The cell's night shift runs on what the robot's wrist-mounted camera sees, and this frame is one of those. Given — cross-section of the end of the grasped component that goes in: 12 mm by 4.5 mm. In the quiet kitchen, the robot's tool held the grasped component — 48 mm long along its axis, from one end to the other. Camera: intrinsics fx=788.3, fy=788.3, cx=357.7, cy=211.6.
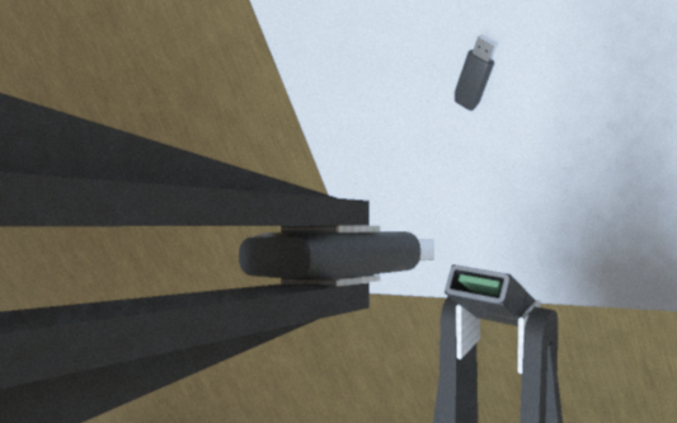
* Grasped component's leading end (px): x=409, y=249
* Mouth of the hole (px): x=476, y=283
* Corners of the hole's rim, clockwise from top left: x=454, y=268, x=505, y=277, x=499, y=299, x=449, y=289
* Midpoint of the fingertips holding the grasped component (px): x=352, y=252
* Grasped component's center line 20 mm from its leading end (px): x=362, y=251
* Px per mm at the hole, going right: 4.2
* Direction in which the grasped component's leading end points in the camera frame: [0.52, 0.01, 0.86]
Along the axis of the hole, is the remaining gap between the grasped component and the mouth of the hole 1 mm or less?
No
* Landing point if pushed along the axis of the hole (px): x=441, y=274
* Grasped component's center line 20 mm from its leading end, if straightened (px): x=369, y=216
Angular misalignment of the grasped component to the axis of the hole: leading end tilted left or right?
Right
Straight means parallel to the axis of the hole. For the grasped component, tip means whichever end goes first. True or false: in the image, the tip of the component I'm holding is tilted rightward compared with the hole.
True
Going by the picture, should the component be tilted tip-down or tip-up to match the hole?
tip-down
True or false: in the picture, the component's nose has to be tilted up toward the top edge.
False
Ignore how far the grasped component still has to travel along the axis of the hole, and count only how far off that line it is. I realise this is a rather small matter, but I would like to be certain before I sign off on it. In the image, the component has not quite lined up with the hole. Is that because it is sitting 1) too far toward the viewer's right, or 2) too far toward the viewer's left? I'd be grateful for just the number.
2
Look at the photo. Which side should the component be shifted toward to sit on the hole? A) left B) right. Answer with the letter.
B
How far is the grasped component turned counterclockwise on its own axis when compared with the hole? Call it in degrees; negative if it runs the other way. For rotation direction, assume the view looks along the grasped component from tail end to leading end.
7.6
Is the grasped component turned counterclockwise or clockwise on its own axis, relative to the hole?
Counterclockwise
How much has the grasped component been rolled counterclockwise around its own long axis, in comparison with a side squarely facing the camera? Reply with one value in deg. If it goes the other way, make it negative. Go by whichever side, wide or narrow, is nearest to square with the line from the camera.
-3.9
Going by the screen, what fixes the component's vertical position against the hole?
Bring it lower
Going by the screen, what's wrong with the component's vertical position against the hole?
It's high
